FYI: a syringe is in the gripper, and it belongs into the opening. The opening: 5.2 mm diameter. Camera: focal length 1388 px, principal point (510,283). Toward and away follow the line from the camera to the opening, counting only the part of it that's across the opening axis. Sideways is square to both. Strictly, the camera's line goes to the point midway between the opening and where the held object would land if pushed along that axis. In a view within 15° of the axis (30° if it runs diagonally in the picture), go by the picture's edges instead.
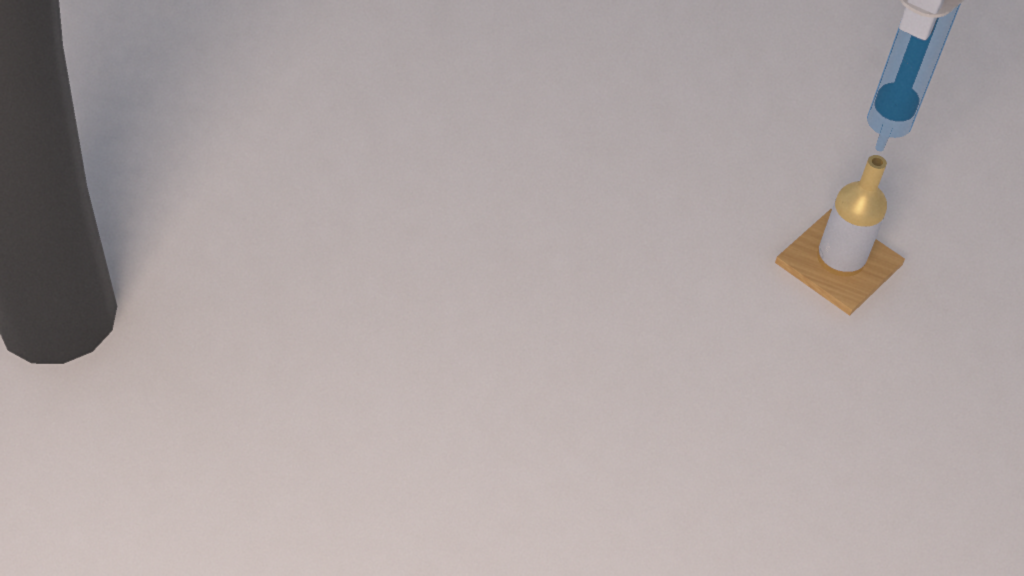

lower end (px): (879,148)
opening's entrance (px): (877,161)
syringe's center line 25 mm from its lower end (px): (894,109)
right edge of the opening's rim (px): (882,163)
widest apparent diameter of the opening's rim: 12 px
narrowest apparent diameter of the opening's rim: 8 px
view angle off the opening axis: 46°
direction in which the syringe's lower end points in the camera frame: [-0.05, 0.61, 0.79]
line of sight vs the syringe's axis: 46°
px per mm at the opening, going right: 2.2
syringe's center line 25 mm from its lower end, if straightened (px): (894,109)
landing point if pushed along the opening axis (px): (874,162)

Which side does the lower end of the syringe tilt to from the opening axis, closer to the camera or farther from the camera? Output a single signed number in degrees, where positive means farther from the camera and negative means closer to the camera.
0

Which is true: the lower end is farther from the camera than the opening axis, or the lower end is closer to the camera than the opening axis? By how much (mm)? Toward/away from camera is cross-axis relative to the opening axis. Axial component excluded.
0.7 mm closer
